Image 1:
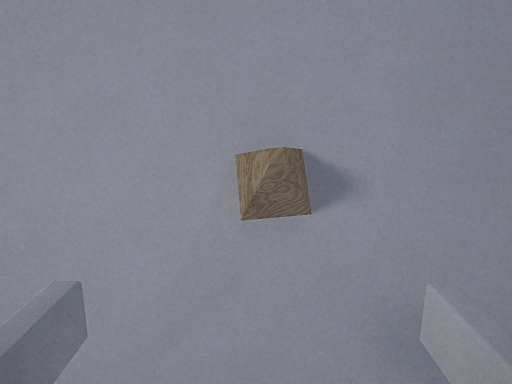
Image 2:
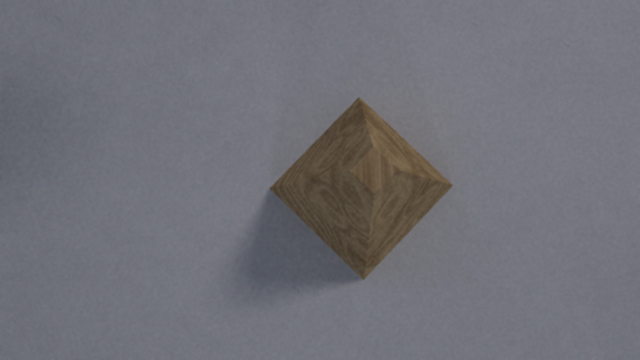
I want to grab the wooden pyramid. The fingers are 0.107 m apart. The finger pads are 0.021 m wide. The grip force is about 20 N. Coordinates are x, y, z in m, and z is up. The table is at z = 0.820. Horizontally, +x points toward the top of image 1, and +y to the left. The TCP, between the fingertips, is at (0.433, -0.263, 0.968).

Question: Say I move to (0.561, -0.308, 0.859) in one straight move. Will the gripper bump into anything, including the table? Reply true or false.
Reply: false

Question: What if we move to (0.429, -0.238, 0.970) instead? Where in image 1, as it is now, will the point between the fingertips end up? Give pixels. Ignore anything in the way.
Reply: (176, 323)

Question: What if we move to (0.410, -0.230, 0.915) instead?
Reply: (179, 361)
